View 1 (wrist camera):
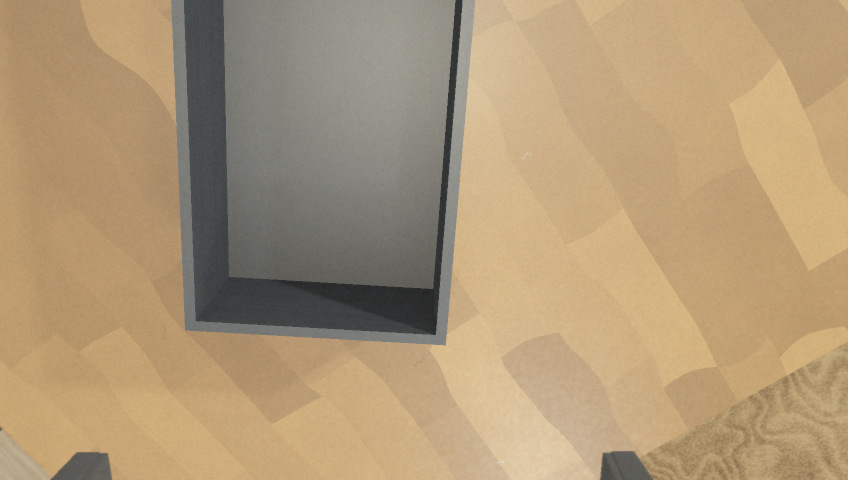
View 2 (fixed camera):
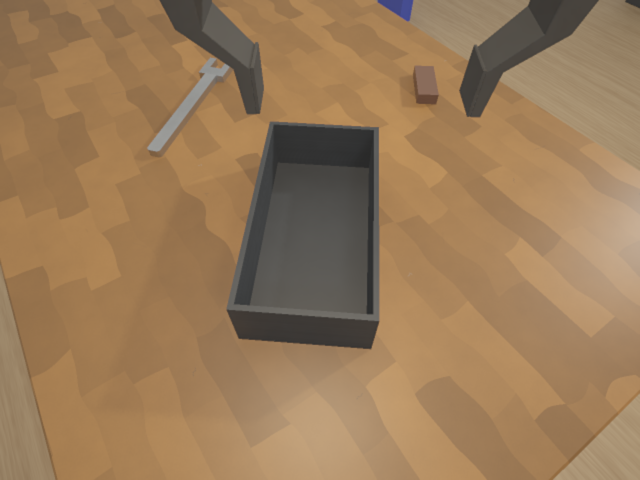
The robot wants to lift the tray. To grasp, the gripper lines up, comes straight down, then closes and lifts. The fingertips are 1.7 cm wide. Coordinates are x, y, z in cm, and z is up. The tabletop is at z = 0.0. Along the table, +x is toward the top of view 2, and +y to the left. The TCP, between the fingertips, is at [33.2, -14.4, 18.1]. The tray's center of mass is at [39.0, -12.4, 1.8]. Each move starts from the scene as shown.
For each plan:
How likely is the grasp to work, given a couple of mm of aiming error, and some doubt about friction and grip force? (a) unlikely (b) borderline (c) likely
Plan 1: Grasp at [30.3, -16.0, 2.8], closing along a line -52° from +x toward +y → a
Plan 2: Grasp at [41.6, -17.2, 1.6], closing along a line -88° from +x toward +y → c
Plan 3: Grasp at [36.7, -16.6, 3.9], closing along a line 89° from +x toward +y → c
